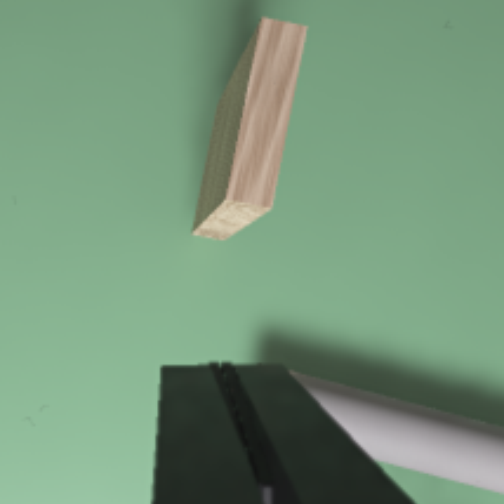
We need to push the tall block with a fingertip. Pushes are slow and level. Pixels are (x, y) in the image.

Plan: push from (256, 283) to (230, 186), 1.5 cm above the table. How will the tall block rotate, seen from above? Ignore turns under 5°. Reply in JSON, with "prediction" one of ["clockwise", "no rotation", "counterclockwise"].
{"prediction": "clockwise"}
